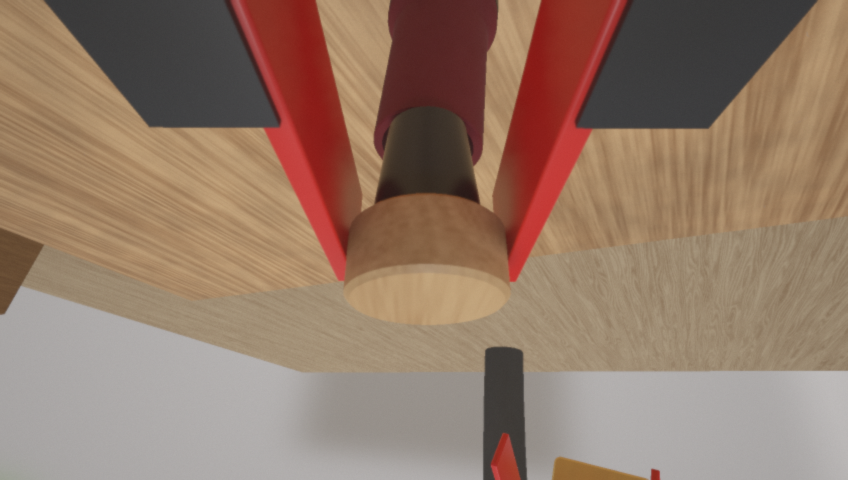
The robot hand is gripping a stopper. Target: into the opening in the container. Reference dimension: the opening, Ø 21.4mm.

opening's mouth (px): (427, 148)
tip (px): (427, 134)
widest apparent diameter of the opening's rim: 92 px
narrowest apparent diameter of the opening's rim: 60 px
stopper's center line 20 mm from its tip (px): (427, 214)
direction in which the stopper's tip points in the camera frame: [0.01, -0.89, 0.46]
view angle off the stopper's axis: 49°
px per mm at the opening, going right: 4.3
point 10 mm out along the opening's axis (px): (423, 183)
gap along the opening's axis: 2 mm
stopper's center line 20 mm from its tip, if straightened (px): (418, 213)
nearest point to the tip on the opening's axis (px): (426, 156)
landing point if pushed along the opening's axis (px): (428, 126)
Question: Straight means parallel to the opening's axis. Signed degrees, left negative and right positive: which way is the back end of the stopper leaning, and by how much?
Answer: +5°
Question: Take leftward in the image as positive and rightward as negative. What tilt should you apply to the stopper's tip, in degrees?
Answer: -5°
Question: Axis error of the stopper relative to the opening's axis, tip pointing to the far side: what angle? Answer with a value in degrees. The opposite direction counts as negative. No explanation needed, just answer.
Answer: 0
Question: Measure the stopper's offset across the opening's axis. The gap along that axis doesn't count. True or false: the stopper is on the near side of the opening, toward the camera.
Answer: True
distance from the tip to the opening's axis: 7 mm
